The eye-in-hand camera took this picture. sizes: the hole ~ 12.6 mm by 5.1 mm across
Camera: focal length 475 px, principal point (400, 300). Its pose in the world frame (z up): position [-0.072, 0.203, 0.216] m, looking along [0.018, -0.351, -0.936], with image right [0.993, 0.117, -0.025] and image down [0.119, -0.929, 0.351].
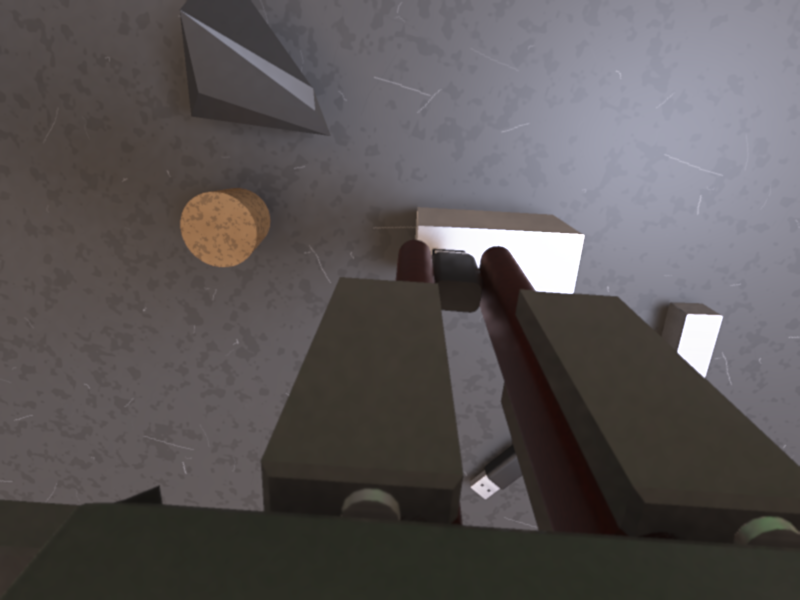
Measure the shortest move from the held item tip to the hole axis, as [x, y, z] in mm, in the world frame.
[0.2, -3.0, 0.0]
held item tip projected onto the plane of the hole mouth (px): (448, 248)
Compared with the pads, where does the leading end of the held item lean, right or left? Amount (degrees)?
right, 2 degrees
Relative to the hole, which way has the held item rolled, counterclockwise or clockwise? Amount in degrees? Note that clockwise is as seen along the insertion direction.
clockwise, 1 degree
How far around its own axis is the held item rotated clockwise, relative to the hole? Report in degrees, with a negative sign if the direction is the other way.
1
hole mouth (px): (448, 255)
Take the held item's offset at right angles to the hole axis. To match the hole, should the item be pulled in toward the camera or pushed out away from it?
Pushed out
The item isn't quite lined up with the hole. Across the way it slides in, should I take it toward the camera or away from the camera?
away
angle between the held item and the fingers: 3 degrees
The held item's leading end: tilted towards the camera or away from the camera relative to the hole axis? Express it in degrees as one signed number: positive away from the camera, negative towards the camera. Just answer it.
1
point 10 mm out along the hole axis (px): (450, 263)
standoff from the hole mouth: 1.34 cm
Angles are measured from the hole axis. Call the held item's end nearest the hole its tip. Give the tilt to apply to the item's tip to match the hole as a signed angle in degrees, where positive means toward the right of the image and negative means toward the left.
-2°
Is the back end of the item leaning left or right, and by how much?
Left, 2°
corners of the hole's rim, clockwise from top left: (432, 248), (465, 250), (464, 263), (431, 261)
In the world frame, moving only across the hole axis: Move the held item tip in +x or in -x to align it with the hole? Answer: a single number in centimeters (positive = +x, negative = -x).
0.02
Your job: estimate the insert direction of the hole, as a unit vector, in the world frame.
[0.00, 0.00, -1.00]
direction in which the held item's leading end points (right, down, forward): [0.06, -0.34, 0.94]
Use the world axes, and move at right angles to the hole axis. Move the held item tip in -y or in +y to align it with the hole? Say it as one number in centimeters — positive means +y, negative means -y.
-0.30
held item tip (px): (451, 257)
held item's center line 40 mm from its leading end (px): (457, 295)
